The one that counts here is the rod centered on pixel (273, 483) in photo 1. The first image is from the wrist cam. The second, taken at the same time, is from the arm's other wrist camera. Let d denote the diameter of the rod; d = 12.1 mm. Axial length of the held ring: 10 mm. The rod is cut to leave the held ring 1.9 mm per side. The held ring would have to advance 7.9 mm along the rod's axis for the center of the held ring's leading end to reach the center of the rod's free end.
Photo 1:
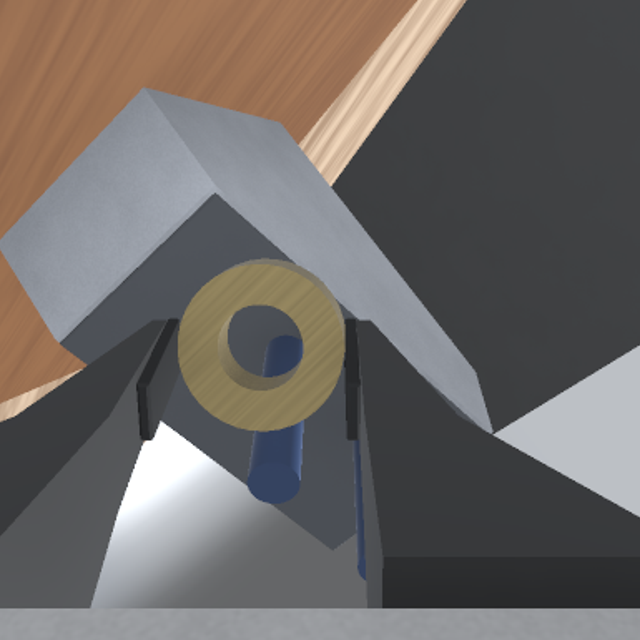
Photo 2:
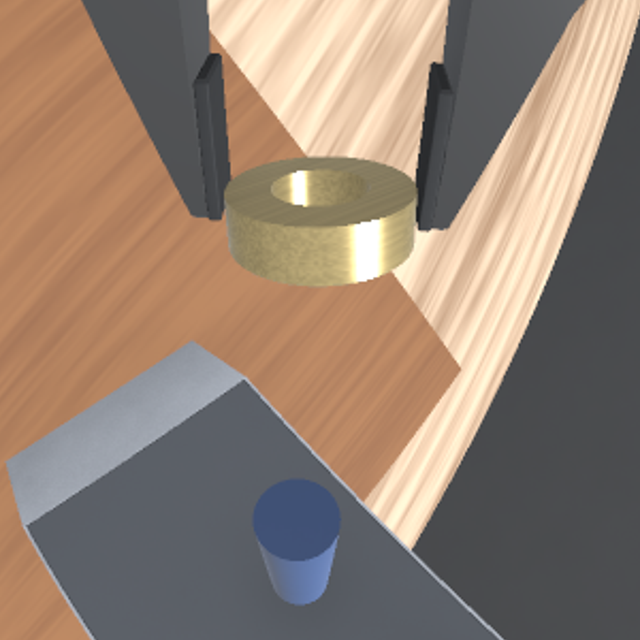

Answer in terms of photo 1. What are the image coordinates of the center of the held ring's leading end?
(267, 336)
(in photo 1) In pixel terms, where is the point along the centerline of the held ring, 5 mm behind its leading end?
(263, 342)
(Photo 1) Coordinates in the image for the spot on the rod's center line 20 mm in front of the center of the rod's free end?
(266, 555)
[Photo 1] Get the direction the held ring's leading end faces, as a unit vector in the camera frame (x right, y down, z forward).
[0.06, -0.02, 1.00]
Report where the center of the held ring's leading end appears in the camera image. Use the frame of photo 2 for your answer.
(321, 239)
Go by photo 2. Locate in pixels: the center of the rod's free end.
(296, 519)
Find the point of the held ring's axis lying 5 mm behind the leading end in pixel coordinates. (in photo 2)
(320, 212)
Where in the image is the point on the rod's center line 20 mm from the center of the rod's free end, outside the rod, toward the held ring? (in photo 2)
(294, 471)
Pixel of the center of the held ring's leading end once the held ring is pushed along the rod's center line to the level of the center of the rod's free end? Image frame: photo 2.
(320, 270)
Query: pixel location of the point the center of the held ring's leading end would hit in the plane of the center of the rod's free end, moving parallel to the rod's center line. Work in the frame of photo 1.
(270, 315)
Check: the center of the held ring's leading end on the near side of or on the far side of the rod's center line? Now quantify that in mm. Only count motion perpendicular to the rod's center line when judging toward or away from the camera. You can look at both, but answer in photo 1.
44.2 mm to the near side
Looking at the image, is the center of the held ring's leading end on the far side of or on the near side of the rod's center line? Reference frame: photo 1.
near side
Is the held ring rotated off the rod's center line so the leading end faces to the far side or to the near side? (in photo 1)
far side
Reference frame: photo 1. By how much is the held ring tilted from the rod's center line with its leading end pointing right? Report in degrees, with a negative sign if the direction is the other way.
+5.8
